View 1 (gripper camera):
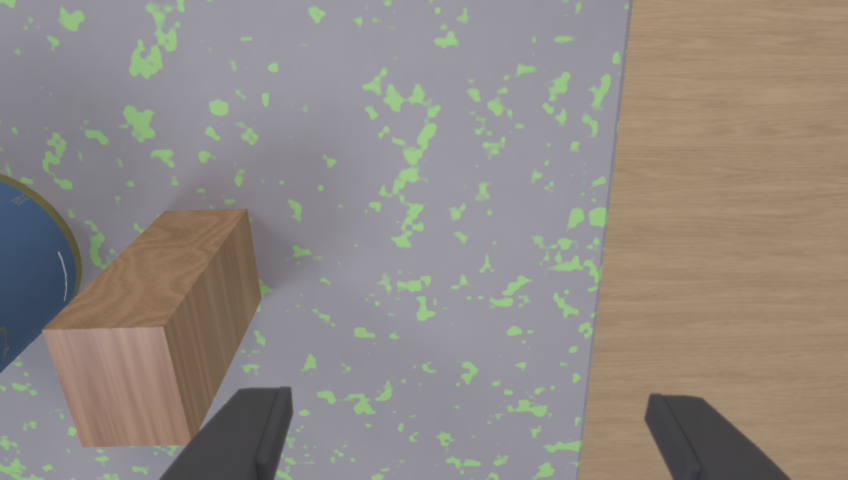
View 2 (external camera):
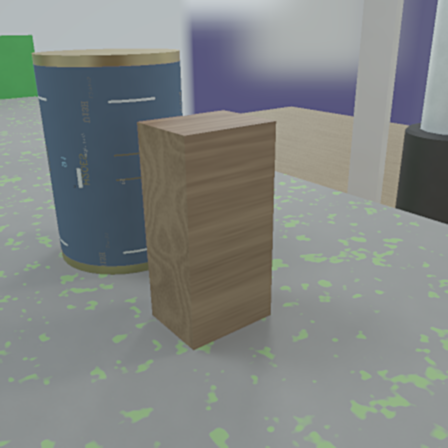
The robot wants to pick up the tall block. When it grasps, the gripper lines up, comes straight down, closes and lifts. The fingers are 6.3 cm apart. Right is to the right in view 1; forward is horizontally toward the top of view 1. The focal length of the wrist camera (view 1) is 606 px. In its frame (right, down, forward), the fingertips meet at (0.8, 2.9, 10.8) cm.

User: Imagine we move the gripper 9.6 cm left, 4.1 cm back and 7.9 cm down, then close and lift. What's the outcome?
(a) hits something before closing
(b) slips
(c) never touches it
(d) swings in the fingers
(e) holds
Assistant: e
